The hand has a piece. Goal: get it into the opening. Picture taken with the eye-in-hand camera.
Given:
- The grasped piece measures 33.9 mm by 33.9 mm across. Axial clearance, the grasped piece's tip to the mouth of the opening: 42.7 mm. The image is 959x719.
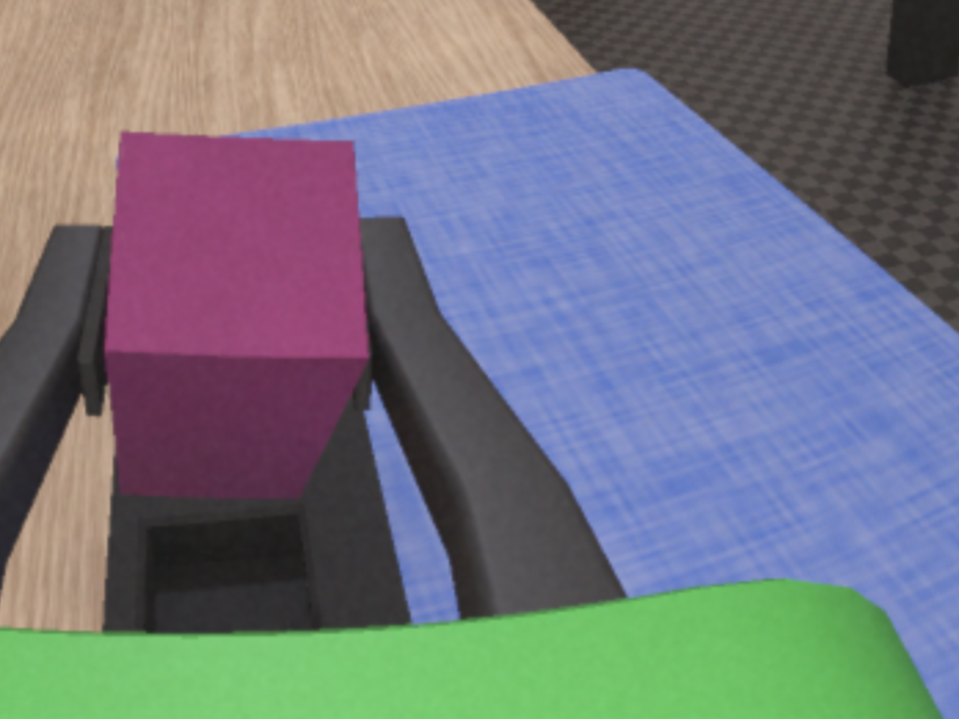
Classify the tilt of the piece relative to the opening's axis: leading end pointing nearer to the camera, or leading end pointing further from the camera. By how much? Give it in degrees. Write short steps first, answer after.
If it were straight, the piece would be seen about 50° from end-on
It's seen about 18° from end-on
Its upper end leans 50 - 18 = 32° nearer to the camera, so its leading end points further from the camera
Answer: further, 32 degrees
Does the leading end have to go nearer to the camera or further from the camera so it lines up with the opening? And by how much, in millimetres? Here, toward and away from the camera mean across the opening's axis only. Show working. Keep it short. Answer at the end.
Leading end at (210, 417), opening at (224, 571)
Gap along the axis ≈ 42.7 mm
Pushed straight in, it lands at (234, 556)
Its miss has a component of 13.0 px further from the camera
Scale that way ≈ 3.26 px/mm
Offset = 13.0 / 3.26 = 4.0 mm
Answer: nearer, 4.0 mm
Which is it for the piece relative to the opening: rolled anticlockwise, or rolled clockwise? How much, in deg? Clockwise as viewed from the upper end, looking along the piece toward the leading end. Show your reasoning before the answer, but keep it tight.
Across its leading end, its midline runs from (123, 413) to (295, 418)
Matched to the opening, that would run from (123, 417) to (295, 414)
So it's rolled about 3° clockwise
Answer: clockwise, 3 degrees
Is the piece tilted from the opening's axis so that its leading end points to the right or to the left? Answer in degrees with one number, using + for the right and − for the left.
-5
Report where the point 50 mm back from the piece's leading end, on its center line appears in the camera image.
(225, 321)
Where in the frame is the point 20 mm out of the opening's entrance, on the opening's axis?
(212, 510)
